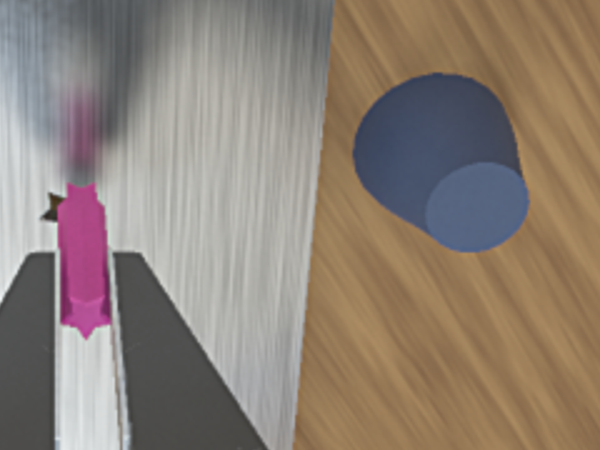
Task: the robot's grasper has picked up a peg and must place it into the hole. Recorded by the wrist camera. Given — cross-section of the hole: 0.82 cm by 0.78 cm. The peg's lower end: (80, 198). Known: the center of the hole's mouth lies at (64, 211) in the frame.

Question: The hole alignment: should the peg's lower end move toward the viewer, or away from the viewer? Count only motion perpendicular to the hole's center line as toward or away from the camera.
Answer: away
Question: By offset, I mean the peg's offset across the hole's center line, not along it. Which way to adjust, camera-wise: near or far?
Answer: Far.
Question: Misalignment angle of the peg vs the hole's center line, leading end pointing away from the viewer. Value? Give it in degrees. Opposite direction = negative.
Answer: 0
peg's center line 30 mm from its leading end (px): (86, 315)
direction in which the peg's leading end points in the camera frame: [-0.03, -0.40, 0.92]
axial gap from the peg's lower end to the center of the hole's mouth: 3.8 mm
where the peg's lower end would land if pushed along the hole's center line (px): (80, 186)
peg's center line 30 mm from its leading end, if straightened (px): (85, 313)
